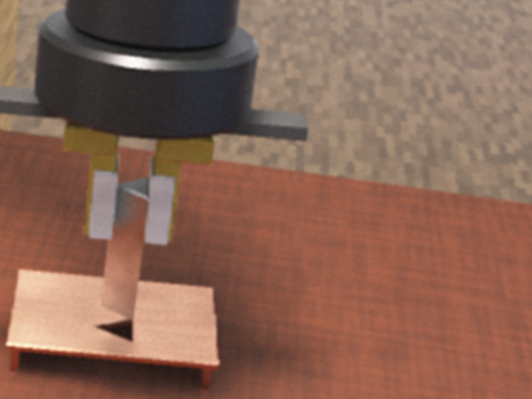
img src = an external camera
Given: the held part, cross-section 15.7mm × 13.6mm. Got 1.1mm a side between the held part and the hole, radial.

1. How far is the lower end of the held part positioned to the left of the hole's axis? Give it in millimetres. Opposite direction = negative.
-0.2

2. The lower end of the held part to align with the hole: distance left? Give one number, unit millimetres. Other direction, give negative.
0.2

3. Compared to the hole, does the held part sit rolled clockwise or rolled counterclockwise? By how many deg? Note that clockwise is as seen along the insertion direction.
counterclockwise, 0.2 degrees

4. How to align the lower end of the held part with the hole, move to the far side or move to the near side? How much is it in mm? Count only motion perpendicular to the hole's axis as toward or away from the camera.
far side, 1.5 mm

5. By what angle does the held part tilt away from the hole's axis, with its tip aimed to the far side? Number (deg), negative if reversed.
8.4

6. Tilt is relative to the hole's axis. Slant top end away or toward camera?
away
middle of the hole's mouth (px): (119,328)
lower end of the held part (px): (122,308)
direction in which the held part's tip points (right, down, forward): [-0.07, 0.80, 0.60]
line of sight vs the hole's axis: 58.5 degrees
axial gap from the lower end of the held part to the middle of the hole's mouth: 10.5 mm
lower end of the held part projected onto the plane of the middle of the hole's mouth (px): (120,330)
